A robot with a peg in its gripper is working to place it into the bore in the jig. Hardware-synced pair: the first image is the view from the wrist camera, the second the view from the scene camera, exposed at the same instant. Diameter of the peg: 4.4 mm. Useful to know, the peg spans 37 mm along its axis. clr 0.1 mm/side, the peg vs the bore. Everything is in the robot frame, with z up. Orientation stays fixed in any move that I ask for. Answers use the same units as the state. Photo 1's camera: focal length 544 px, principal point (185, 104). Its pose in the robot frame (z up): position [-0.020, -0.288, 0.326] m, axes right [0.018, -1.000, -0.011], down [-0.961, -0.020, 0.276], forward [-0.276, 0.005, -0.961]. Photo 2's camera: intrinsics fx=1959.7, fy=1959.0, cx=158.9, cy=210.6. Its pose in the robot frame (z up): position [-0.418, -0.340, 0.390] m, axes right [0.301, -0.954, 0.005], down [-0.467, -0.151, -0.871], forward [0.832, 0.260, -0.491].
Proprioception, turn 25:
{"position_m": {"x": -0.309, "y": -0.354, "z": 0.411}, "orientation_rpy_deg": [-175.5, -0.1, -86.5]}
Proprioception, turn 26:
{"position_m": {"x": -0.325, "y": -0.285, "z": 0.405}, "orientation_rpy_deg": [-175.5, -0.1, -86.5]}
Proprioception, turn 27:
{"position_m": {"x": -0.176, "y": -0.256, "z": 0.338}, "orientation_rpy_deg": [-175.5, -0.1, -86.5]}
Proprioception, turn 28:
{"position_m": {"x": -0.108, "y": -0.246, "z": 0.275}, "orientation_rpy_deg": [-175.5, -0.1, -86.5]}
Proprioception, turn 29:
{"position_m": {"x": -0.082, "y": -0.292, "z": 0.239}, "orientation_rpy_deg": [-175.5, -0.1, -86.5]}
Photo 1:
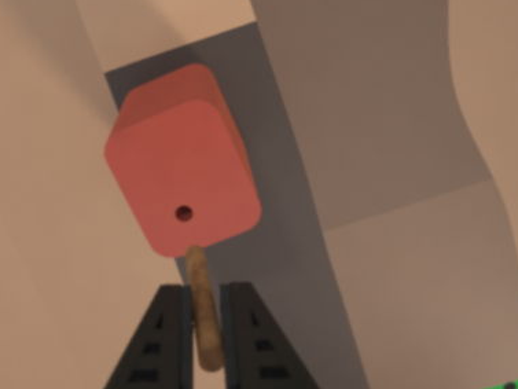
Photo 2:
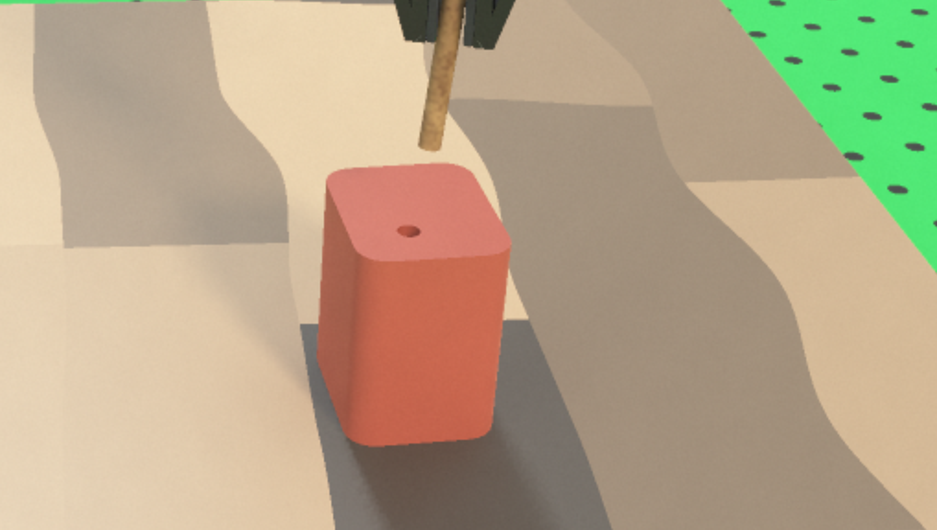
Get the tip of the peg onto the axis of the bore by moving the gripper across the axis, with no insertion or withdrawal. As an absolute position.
{"x": -0.082, "y": -0.289, "z": 0.239}
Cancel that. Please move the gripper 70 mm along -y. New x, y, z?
{"x": -0.082, "y": -0.362, "z": 0.239}
